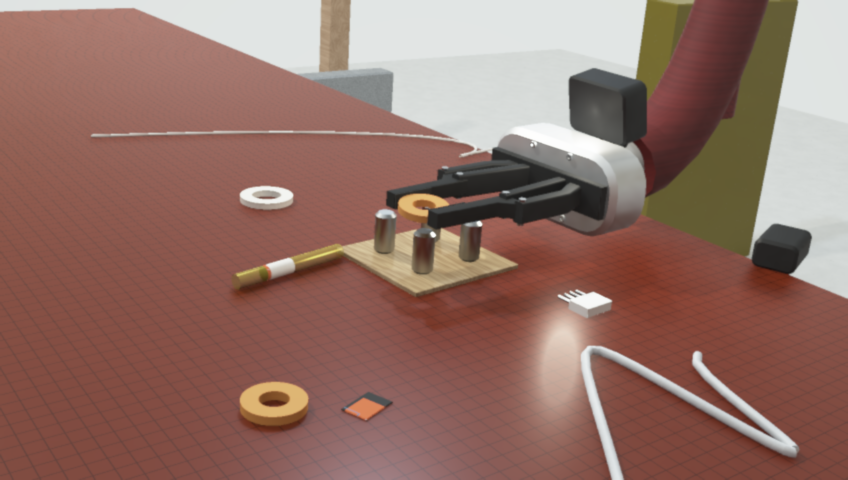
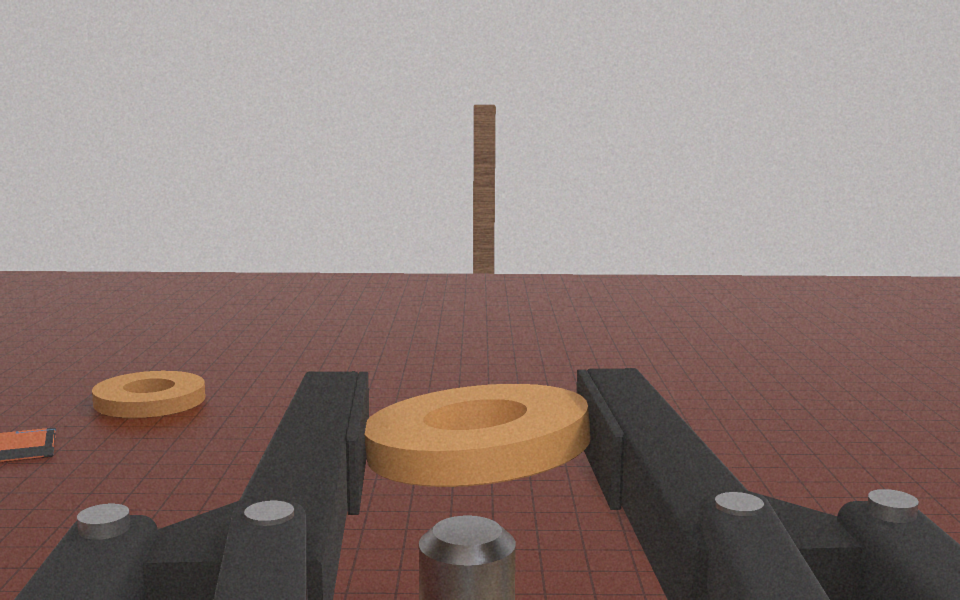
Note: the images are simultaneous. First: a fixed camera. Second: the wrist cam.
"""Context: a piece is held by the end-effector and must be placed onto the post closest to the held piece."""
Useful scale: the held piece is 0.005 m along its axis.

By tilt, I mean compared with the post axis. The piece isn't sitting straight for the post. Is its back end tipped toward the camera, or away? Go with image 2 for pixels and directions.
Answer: Away
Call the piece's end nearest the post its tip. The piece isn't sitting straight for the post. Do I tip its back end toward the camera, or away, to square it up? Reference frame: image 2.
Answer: Toward
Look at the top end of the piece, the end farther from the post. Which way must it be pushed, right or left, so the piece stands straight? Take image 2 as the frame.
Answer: Right
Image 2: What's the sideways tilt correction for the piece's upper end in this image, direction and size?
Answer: Right, 6°
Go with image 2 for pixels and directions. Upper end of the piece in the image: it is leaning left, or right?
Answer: left
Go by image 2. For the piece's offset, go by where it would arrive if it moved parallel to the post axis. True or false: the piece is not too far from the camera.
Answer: False
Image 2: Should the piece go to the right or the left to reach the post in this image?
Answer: The left
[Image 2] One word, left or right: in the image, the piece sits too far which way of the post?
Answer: right
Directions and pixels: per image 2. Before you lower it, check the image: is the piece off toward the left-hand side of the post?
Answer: No
